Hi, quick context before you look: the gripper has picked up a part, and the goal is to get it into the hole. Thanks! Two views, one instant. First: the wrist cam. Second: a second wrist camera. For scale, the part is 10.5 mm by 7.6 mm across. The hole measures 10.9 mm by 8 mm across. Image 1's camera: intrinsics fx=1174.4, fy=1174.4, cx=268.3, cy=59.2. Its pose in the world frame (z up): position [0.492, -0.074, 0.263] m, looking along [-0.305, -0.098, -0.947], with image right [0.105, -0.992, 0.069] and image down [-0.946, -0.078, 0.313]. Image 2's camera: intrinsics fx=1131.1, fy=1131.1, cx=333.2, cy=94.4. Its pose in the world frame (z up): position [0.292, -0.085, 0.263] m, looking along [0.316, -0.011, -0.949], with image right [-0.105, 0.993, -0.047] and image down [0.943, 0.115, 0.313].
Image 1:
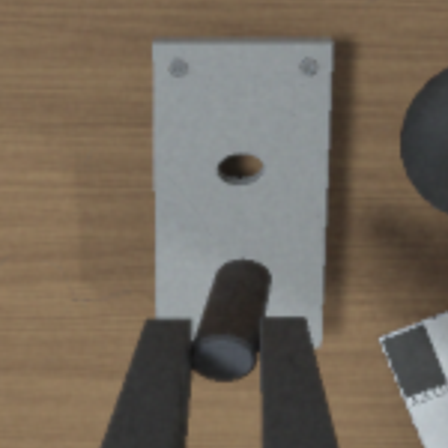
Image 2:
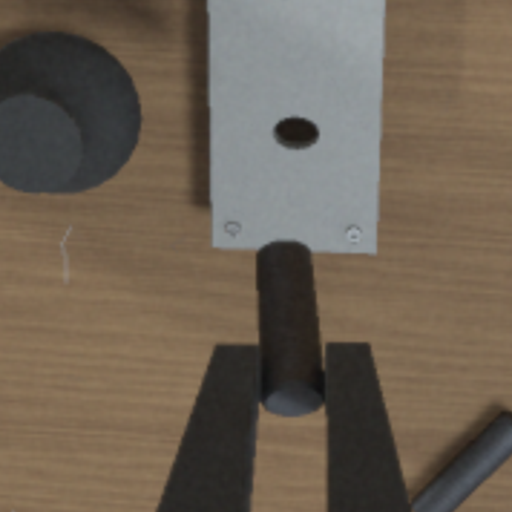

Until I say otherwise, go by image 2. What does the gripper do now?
Tilt the part's tail end 9 deg left and 9 deg toward the camera, pivoting on its leading end. Shift the part 3 mm left and 3 mm toward the camera. Then slide it straight in.

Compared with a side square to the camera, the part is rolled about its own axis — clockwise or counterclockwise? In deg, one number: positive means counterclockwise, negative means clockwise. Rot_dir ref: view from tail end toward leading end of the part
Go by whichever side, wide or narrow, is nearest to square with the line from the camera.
-2
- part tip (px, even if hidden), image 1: [243, 277]
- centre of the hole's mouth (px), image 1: [241, 170]
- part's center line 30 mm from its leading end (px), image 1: [228, 338]
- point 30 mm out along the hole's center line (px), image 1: [247, 228]
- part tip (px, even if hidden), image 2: [283, 254]
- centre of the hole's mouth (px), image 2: [295, 133]
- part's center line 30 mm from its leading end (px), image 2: [291, 363]
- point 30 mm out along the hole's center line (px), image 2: [284, 182]
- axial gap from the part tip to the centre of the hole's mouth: 56 mm
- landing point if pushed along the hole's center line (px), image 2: [304, 146]
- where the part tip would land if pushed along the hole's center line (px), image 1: [231, 157]

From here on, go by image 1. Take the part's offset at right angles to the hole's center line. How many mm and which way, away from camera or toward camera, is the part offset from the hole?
3 mm toward the camera.
